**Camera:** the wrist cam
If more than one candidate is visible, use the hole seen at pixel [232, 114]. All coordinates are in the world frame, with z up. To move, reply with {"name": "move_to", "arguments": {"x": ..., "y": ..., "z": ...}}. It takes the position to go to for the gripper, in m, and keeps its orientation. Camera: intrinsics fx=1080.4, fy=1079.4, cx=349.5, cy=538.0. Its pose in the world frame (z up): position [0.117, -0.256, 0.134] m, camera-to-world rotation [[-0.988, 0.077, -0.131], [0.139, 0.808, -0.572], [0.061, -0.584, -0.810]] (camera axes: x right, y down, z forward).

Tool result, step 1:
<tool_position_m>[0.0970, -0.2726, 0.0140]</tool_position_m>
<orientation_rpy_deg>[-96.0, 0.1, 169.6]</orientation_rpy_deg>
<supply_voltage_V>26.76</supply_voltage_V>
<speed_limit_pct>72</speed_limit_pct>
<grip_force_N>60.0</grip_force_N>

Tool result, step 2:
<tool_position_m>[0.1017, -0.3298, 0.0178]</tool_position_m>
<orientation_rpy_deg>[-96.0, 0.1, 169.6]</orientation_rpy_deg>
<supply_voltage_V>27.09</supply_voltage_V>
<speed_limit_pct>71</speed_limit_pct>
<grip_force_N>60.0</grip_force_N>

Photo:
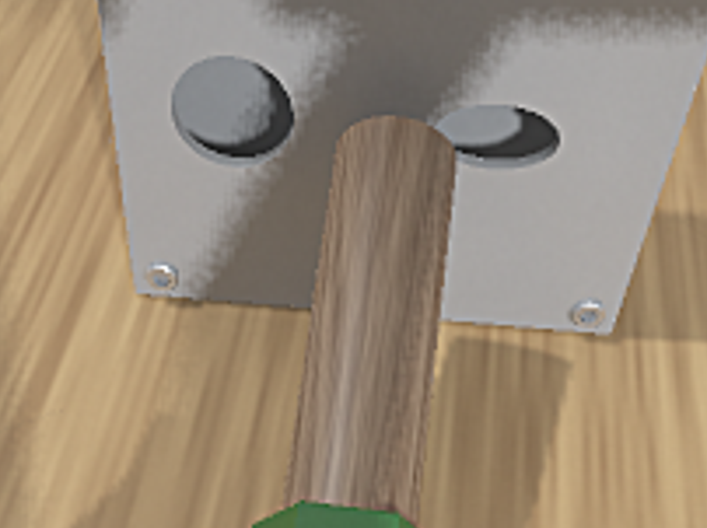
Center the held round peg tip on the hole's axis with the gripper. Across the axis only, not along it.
{"name": "move_to", "arguments": {"x": 0.1263, "y": -0.3347, "z": 0.0181}}
